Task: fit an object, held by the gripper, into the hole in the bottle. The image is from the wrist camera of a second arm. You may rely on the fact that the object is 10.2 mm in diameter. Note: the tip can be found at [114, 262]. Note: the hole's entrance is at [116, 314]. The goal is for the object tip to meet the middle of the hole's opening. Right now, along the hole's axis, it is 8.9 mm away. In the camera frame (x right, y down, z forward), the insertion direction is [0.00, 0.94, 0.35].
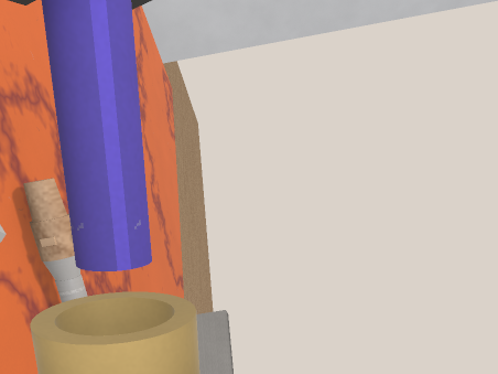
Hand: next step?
Move the object 3.7 mm to the far side. Then slide it straight in.
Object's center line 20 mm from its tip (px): [98, 107]
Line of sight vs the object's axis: 77°
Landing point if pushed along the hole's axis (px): [121, 322]
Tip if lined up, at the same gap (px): [109, 256]
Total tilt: 0°
